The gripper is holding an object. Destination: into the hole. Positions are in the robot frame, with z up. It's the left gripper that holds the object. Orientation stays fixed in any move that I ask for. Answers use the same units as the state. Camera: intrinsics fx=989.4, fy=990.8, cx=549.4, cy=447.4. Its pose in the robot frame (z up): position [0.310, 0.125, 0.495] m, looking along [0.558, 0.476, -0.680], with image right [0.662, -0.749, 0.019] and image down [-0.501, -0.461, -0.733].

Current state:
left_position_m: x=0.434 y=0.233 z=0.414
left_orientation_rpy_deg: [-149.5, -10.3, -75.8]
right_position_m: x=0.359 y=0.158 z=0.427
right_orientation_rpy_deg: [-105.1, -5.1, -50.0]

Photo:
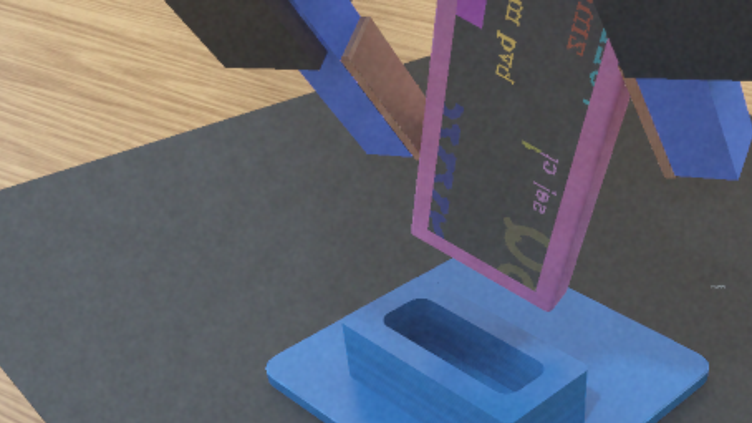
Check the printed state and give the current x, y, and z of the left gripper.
x=0.434 y=0.233 z=0.414

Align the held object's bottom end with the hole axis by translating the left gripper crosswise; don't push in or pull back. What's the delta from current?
x=-0.011 y=-0.002 z=0.000

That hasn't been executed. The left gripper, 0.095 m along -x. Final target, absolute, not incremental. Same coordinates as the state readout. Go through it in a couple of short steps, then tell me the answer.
Now at x=0.434 y=0.233 z=0.414
Move by x=-0.095 y=0.000 z=0.000
x: 0.434 - 0.095 = 0.339
y: 0.233 + 0.000 = 0.233
z: 0.414 + 0.000 = 0.414
=> x=0.339 y=0.233 z=0.414
